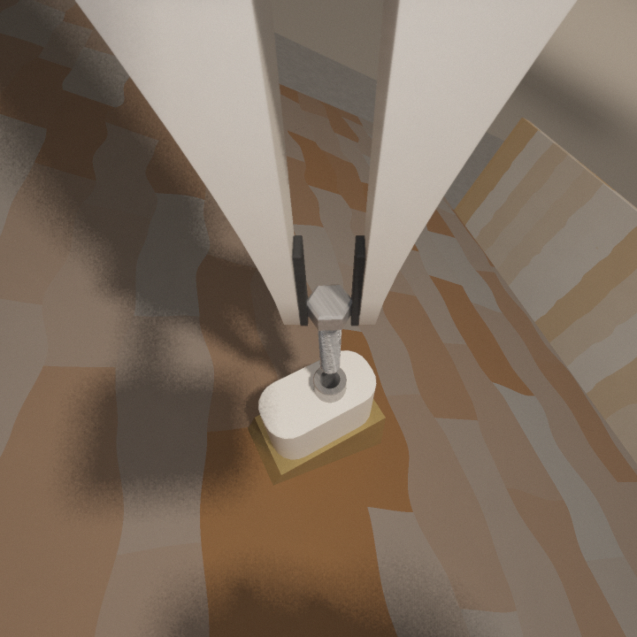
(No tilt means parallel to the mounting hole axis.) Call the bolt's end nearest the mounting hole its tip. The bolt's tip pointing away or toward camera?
away
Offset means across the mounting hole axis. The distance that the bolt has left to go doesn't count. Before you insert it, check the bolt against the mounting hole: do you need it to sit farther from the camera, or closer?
Closer
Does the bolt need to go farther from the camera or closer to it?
Closer to the camera, by 2 mm.
